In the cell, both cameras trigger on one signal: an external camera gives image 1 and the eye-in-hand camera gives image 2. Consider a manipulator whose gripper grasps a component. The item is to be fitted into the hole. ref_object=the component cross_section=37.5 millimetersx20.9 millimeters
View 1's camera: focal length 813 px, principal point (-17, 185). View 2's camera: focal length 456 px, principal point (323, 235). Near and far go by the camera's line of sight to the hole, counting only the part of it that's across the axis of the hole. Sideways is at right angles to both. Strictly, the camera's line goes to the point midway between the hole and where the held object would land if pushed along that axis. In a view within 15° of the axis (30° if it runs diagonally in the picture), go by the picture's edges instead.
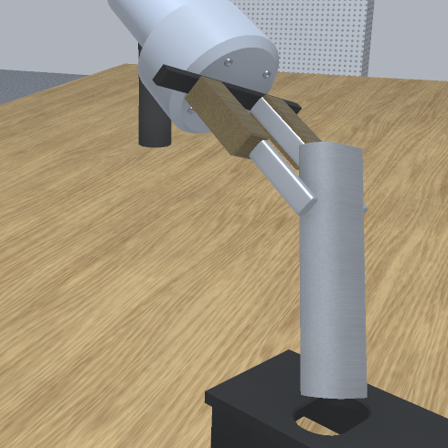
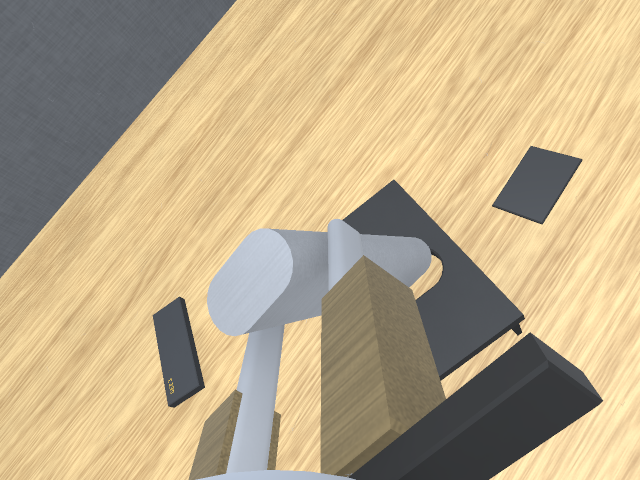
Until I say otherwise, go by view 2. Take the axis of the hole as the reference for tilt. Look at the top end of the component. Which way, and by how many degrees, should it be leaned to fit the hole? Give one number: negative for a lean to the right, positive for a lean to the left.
-8°
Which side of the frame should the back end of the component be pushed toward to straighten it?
Right
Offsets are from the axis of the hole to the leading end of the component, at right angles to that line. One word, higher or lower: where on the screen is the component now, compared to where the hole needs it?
higher
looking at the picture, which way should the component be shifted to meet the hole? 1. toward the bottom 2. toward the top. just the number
1
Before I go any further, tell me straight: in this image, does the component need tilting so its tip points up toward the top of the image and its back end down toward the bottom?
No
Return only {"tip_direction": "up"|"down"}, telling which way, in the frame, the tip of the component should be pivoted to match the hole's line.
{"tip_direction": "down"}
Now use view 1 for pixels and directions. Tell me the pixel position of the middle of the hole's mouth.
(331, 413)
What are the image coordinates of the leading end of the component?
(333, 395)
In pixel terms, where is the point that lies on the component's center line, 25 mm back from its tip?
(333, 343)
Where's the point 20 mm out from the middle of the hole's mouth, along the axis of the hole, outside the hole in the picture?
(334, 377)
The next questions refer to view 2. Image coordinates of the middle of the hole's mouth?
(406, 278)
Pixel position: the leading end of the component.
(401, 268)
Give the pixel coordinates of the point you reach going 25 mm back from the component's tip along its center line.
(381, 269)
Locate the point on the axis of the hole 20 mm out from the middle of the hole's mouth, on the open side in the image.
(394, 263)
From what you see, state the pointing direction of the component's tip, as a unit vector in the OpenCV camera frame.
[0.52, 0.02, 0.86]
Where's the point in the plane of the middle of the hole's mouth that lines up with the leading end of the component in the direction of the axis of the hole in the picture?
(407, 276)
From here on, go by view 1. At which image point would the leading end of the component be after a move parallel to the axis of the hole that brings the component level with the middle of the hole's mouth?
(332, 414)
